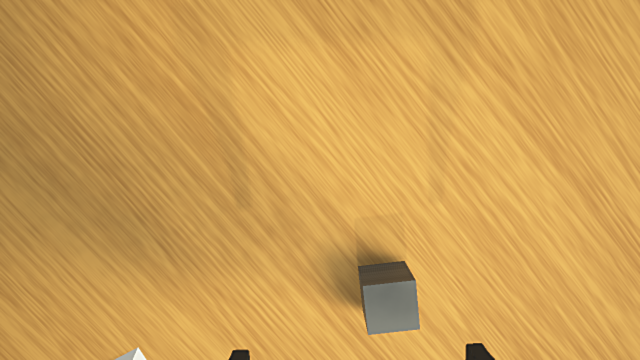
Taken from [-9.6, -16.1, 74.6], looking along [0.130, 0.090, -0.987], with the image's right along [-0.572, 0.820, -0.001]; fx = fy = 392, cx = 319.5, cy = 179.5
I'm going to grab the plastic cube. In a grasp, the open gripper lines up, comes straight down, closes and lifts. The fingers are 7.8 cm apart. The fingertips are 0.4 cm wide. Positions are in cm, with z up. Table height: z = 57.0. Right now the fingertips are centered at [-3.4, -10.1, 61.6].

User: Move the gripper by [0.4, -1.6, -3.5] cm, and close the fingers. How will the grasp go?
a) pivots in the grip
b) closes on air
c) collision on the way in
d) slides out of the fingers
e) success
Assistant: c
